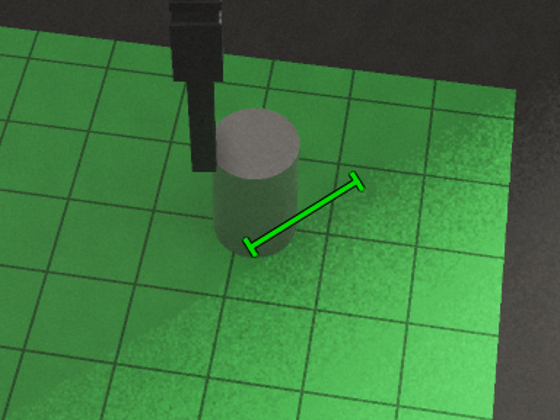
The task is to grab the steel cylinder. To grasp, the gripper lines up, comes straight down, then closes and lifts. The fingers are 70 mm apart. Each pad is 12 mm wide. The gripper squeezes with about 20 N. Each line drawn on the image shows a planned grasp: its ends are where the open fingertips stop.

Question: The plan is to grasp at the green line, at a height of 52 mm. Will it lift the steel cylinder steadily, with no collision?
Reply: No
